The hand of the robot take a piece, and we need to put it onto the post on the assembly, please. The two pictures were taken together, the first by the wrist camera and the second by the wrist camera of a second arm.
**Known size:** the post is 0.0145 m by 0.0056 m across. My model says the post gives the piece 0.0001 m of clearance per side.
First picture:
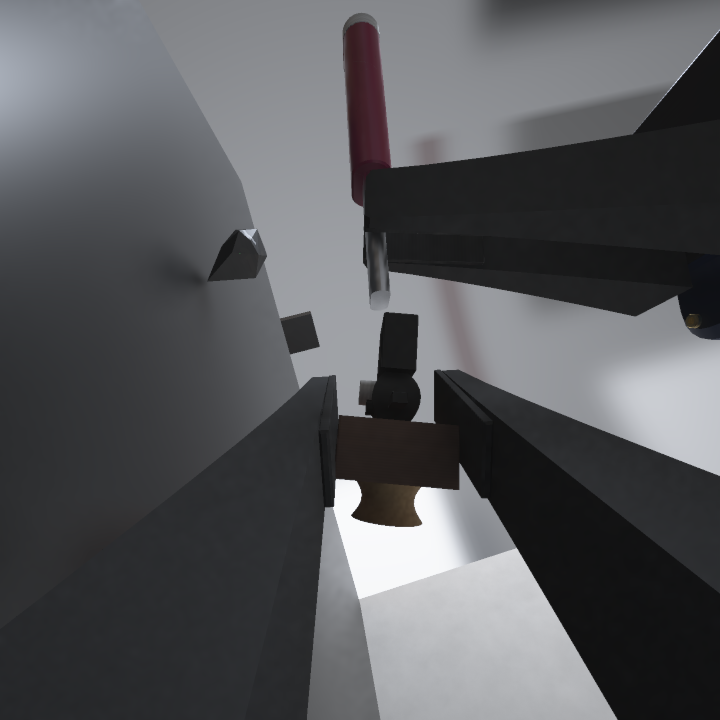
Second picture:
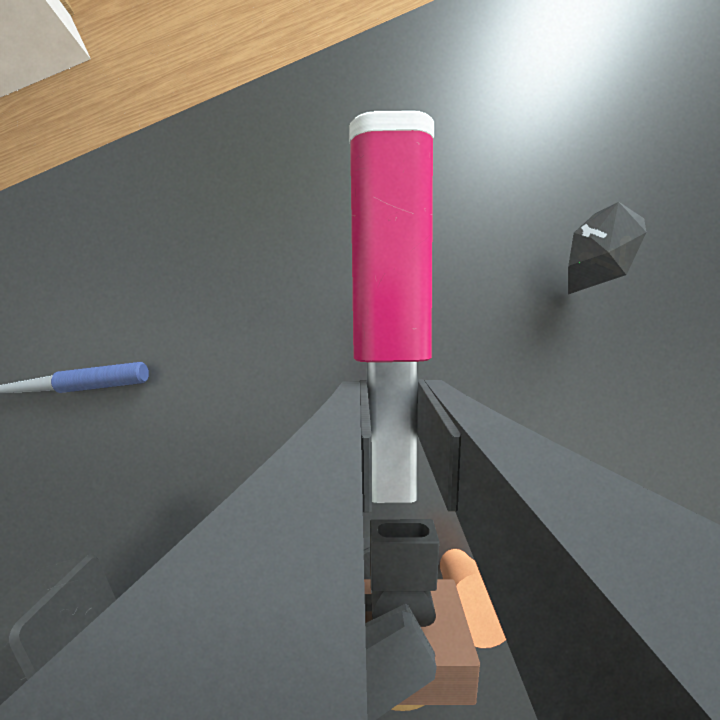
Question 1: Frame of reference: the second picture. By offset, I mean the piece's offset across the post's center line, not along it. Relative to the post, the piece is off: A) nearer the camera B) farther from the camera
A

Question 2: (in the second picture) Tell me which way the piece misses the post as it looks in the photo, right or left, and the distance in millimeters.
Right, 3.0 millimeters

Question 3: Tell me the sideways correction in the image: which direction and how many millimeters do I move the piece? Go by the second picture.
Left, 3.0 mm

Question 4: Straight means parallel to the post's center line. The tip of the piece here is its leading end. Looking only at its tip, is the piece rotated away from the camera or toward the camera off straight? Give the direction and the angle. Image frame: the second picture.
Toward the camera, 8.0°

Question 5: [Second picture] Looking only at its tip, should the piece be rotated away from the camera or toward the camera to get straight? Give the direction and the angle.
Away from the camera, 8.0°

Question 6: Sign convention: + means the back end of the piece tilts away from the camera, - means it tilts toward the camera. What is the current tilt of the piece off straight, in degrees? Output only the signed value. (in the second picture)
+8.0
